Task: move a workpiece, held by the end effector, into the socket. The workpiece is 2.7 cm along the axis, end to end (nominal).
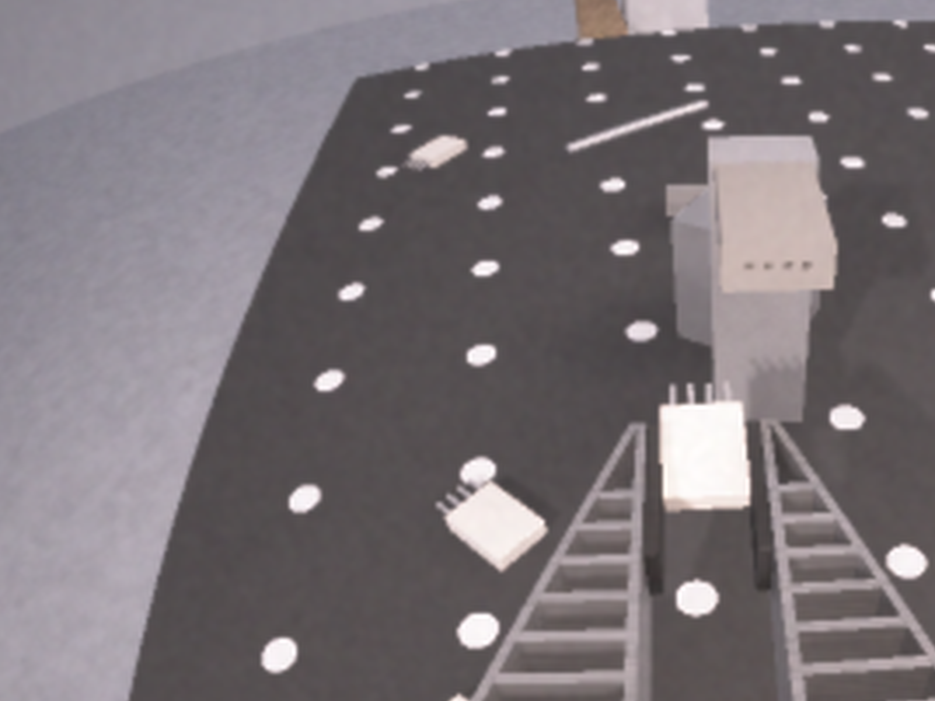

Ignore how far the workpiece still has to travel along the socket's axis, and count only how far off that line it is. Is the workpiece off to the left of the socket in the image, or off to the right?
It's off to the left.
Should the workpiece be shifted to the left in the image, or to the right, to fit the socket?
It should be shifted to the right.
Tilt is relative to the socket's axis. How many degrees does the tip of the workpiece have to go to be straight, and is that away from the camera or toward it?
7°, away from the camera
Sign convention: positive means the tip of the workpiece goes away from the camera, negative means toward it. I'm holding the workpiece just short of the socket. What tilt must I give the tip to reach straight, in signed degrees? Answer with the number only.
7
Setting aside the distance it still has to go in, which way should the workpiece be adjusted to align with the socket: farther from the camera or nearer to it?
Nearer
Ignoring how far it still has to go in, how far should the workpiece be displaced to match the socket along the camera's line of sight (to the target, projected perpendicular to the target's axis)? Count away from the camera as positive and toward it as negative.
-20.3 mm
